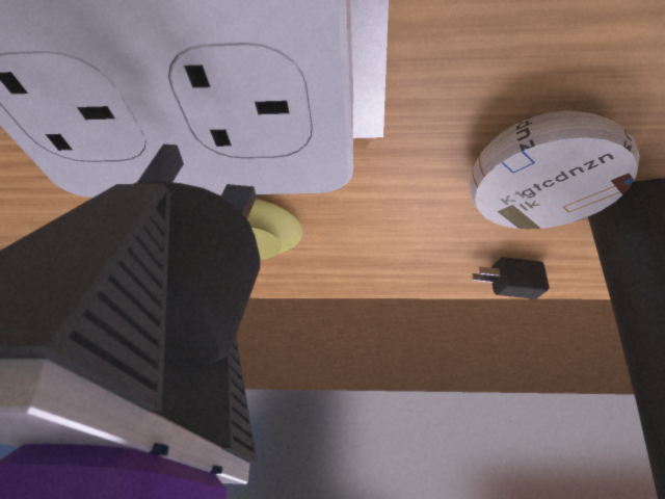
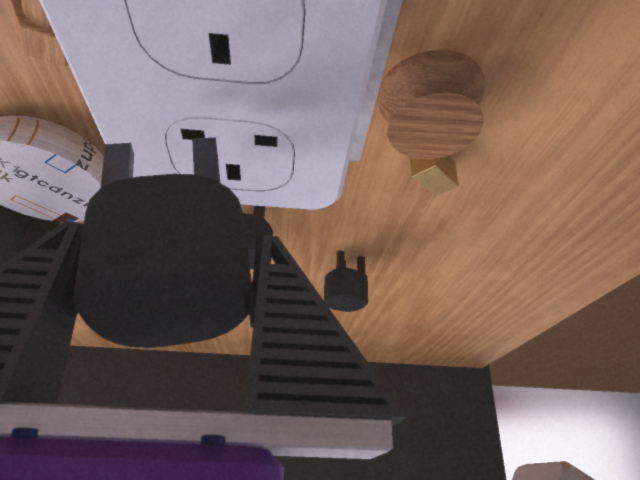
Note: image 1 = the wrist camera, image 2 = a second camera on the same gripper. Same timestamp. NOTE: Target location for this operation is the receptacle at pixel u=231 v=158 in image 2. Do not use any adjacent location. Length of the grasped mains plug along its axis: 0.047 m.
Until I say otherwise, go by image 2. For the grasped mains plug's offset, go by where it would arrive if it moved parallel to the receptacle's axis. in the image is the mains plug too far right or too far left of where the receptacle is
too far left
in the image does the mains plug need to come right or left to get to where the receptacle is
right
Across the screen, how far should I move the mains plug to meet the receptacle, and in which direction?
17.3 mm to the right
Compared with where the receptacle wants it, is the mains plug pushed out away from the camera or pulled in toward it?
Pulled in
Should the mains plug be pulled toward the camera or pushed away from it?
pushed
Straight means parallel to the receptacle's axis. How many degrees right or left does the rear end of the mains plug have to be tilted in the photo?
10° left.
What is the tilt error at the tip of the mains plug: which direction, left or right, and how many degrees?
Left, 10°
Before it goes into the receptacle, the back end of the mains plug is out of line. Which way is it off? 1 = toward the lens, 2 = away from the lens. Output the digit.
1
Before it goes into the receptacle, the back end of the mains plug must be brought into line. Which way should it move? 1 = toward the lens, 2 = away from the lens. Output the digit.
2
